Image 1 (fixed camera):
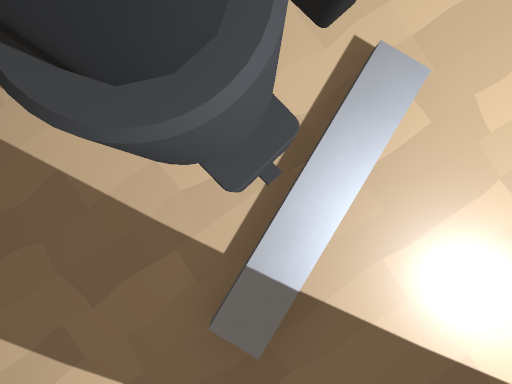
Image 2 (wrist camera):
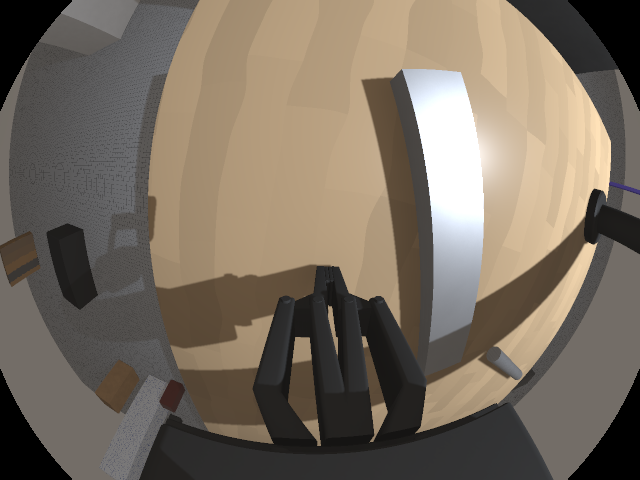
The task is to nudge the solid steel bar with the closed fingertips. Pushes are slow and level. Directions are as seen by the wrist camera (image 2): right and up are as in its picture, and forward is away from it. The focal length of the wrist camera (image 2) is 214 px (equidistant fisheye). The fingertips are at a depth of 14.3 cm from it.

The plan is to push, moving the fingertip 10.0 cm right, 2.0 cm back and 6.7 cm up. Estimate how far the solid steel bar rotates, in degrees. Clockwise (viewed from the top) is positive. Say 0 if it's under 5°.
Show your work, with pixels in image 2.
The push goes from (327, 278) to (468, 182).
In image 2, it goes mostly right.
The center of mass is at (451, 256). Projected to the push's height, it's at (447, 253).
The push's line passes above the center of mass.
Pushing right, above the center of mass, turns it clockwise.
Answer: 22
